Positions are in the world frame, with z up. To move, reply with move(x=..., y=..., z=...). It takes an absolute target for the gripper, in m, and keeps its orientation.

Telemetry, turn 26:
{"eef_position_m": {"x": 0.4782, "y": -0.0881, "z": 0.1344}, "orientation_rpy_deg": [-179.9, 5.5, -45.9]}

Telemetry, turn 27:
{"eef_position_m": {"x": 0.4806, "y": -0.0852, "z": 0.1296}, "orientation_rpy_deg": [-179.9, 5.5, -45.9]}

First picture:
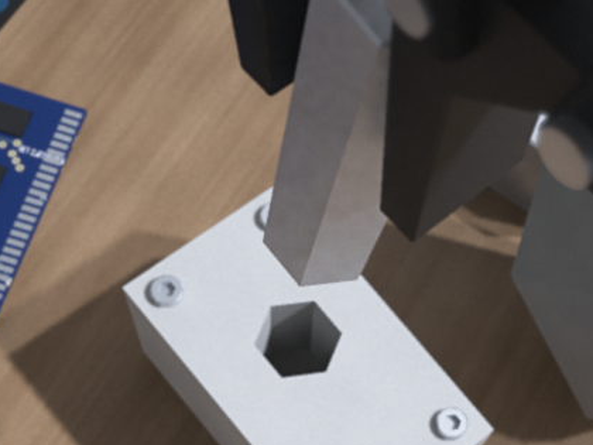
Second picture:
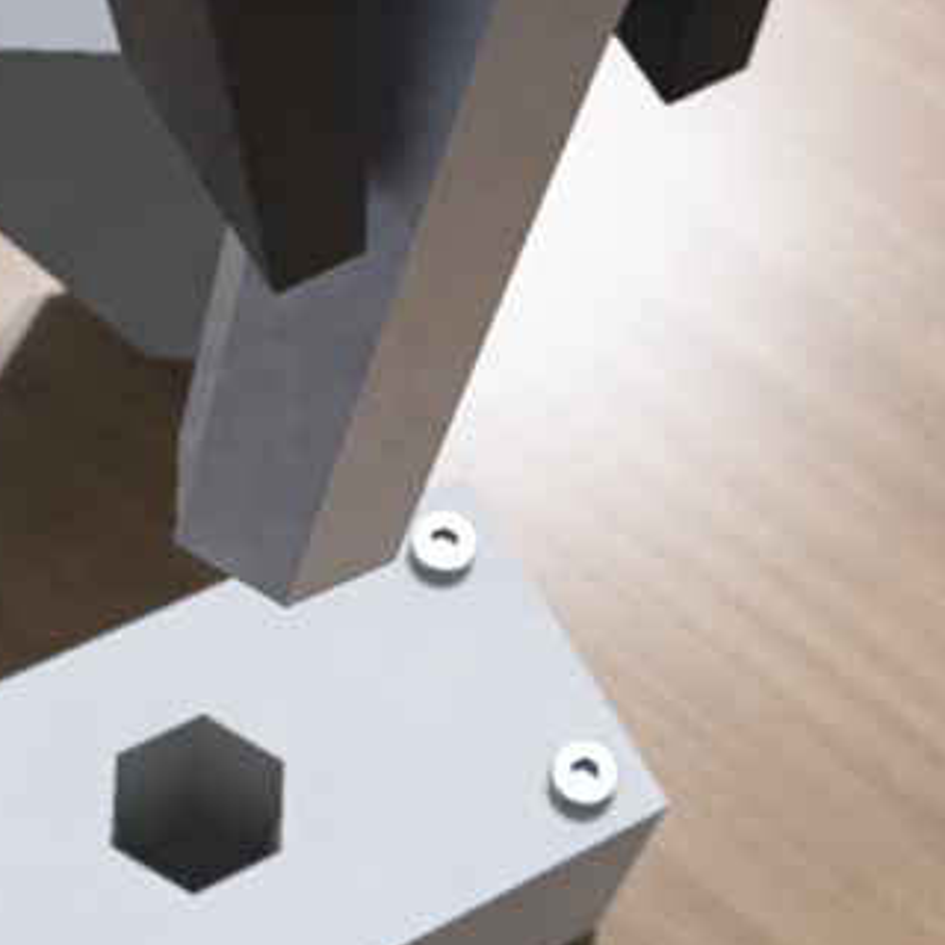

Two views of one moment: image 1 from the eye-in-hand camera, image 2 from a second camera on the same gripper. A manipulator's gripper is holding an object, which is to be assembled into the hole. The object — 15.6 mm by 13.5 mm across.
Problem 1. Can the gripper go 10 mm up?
move(x=0.4806, y=-0.0852, z=0.1396)
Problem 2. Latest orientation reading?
[-179.9, 5.5, -45.9]
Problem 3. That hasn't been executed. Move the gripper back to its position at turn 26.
move(x=0.4782, y=-0.0881, z=0.1344)
